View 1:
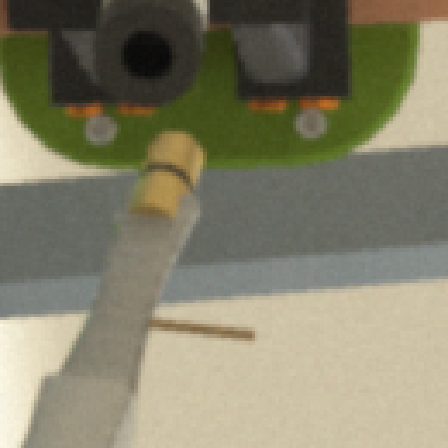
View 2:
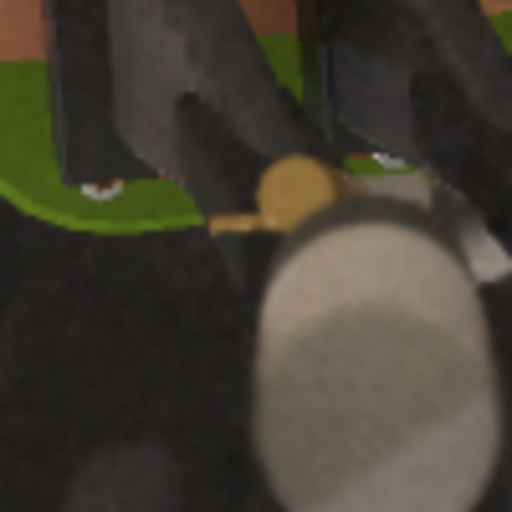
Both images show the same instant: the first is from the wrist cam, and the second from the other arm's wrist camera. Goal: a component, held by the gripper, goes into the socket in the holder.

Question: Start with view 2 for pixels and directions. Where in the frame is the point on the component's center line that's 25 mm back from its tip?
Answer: (370, 217)
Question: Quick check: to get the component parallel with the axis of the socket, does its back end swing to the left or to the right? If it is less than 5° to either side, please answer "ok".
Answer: Left
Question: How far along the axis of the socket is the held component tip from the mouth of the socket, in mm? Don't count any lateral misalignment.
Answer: 25 mm
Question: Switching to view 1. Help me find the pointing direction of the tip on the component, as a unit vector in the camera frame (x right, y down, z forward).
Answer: [0.27, -0.64, 0.72]
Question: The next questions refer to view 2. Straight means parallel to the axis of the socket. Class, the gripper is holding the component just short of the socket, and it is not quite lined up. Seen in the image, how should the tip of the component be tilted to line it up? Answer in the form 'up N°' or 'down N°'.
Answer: down 13°
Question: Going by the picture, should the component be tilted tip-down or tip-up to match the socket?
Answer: tip-down
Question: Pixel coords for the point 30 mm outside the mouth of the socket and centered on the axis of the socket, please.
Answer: (365, 191)
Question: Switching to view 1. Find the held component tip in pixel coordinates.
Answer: (176, 152)
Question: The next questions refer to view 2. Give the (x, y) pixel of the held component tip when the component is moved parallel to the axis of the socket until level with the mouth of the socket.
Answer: (287, 285)
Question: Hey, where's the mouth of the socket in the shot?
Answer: (371, 298)
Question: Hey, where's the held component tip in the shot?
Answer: (296, 195)
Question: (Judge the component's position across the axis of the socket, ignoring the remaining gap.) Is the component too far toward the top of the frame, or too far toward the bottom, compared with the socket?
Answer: Too far toward the top
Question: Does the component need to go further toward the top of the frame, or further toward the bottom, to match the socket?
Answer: Further toward the bottom
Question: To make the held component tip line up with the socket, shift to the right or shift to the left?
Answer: Right
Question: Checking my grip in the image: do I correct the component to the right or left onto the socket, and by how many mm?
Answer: Right, 4 mm
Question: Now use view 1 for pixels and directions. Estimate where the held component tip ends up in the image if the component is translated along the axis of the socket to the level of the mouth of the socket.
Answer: (189, 47)
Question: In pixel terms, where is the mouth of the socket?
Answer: (146, 57)
